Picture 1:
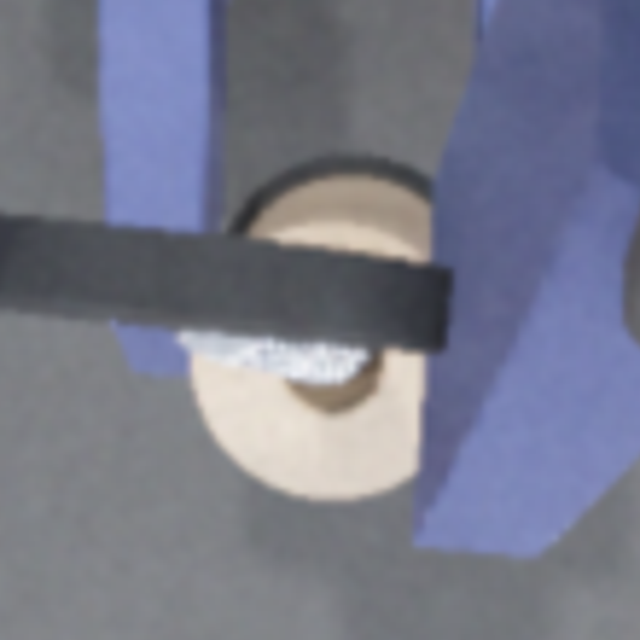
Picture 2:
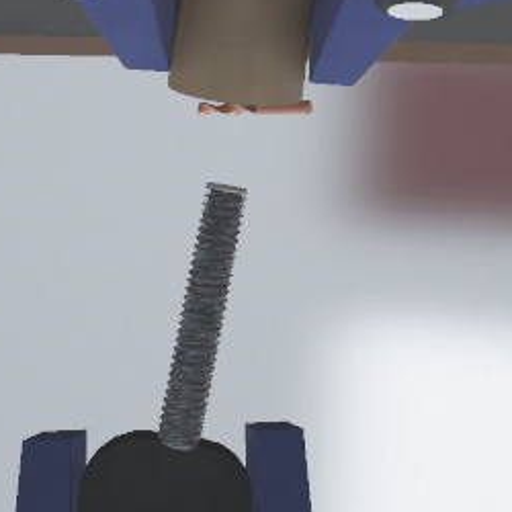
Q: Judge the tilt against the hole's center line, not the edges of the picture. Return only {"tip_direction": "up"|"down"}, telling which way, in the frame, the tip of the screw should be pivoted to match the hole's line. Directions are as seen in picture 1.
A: {"tip_direction": "up"}
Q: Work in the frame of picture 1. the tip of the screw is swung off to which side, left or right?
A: right
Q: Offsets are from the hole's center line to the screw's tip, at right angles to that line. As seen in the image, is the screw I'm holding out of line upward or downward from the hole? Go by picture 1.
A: upward
